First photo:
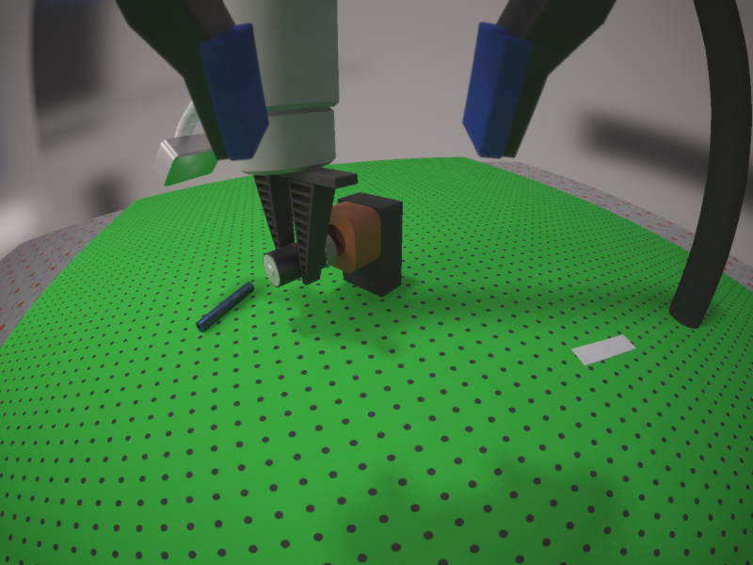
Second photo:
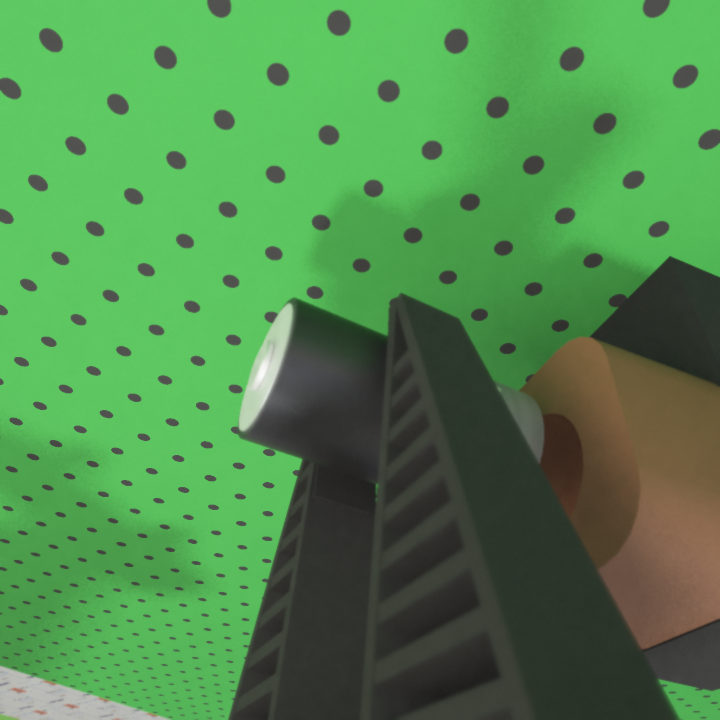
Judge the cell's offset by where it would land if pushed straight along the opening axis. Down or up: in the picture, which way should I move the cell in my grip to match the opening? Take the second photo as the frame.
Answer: down

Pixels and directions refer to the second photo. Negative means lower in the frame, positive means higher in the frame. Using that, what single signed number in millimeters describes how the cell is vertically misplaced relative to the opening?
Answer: +3 mm

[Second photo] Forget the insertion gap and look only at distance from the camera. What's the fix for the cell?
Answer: Move it toward the camera.

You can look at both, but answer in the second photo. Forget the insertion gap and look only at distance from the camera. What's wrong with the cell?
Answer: Too far from the camera.

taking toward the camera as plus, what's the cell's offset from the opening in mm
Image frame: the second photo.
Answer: -3 mm

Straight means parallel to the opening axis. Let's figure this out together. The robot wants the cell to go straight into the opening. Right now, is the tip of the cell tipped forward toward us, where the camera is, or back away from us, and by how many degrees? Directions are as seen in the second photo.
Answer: Back away from us, 4 degrees.

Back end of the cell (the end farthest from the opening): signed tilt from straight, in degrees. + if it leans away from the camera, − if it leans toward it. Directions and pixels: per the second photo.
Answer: -4°

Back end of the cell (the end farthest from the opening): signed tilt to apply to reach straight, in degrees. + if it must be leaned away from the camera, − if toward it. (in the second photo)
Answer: 4°

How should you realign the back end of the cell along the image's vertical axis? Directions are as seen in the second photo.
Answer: Tilt it down

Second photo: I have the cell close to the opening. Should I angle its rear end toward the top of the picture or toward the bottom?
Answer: Bottom
